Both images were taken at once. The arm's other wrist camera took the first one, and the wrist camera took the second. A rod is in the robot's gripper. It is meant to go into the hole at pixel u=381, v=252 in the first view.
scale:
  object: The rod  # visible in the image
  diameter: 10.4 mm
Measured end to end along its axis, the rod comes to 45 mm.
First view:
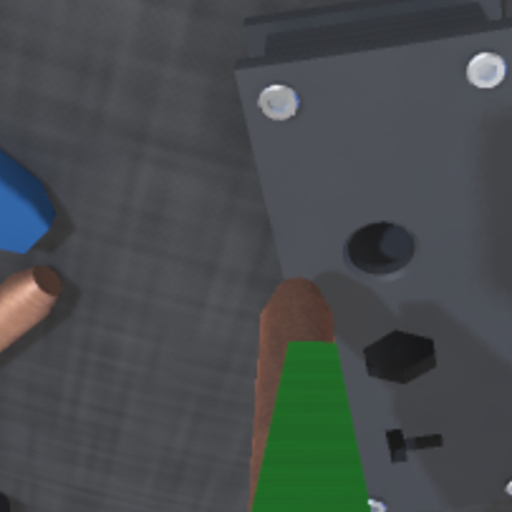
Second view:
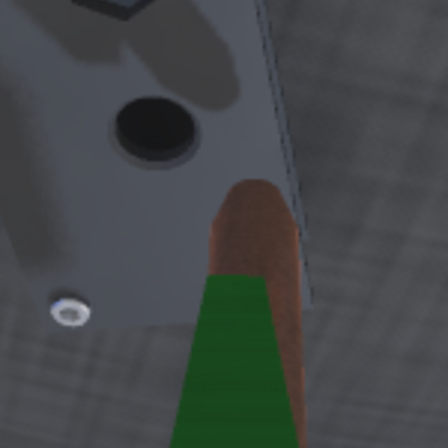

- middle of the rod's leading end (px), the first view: [297, 295]
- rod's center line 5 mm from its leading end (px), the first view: [297, 316]
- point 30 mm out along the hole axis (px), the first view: [394, 385]
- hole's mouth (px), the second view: [154, 133]
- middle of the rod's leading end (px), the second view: [254, 198]
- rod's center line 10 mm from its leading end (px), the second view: [254, 255]
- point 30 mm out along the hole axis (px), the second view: [134, 290]
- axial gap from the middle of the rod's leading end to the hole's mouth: 12.0 mm
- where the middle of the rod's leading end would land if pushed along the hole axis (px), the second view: [253, 141]
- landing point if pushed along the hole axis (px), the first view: [299, 247]

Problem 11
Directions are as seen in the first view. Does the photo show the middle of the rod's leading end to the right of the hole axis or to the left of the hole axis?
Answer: left

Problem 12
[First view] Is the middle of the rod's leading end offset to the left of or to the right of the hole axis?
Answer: left

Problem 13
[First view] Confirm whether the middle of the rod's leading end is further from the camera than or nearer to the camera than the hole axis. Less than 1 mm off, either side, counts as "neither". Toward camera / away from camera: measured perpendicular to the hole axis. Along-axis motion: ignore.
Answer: nearer

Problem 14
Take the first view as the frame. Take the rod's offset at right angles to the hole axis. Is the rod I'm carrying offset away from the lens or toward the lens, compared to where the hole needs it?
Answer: It's offset toward the lens.
